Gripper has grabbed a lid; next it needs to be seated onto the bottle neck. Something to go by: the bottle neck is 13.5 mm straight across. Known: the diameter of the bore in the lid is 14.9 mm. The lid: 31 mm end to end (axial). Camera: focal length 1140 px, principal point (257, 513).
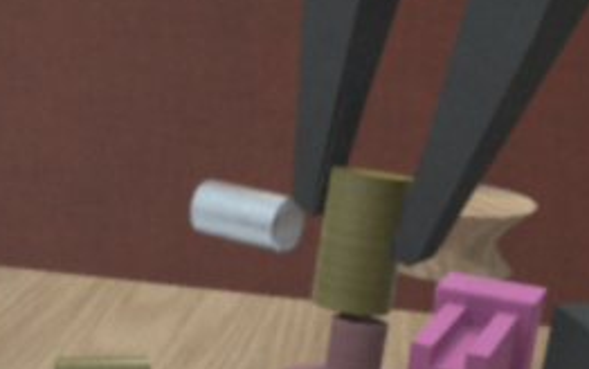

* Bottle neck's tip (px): (360, 319)

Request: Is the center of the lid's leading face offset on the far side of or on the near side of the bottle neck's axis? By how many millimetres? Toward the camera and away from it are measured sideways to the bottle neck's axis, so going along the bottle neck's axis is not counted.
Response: Hard to tell from this view: somewhere between 5 mm to the near side and 8 mm to the far side. A closer look or another angle would help.
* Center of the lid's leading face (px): (350, 306)
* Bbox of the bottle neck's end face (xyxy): [332, 312, 388, 326]
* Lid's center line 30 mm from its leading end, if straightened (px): (371, 177)
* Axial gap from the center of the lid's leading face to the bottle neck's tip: 2 mm

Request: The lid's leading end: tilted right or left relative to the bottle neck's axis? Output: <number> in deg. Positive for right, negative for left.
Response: 0
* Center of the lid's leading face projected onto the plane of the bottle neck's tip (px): (349, 314)
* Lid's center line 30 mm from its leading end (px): (372, 177)
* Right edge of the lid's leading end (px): (390, 313)
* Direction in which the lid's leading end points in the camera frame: [-0.14, 0.92, 0.36]

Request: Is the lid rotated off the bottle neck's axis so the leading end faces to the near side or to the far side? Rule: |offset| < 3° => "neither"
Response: neither

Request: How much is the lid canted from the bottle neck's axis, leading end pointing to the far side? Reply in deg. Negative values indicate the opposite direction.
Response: 0
